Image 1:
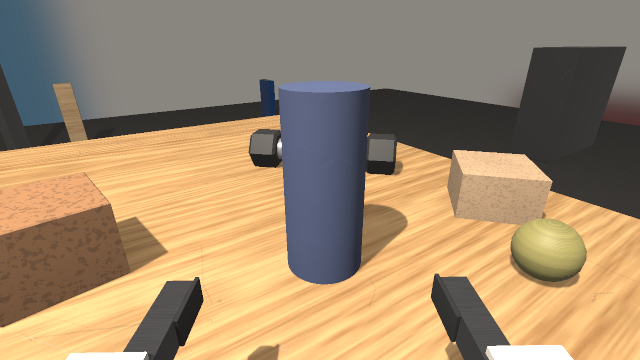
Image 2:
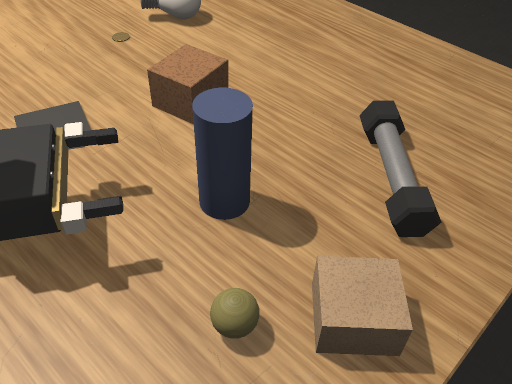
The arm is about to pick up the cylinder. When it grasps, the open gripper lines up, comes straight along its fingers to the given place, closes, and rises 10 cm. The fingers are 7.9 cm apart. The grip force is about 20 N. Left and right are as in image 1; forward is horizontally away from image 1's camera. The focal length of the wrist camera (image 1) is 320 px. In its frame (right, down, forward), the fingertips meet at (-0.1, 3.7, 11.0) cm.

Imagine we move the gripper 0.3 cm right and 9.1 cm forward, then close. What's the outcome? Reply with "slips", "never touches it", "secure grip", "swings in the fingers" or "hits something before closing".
secure grip

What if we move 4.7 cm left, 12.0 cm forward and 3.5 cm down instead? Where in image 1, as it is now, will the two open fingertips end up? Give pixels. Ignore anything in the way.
(200, 210) and (308, 208)

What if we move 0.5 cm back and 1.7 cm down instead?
(204, 336) and (430, 332)

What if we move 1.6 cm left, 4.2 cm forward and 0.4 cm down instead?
(199, 232) and (367, 230)

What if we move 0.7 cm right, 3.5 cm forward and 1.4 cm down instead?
(246, 259) and (417, 256)
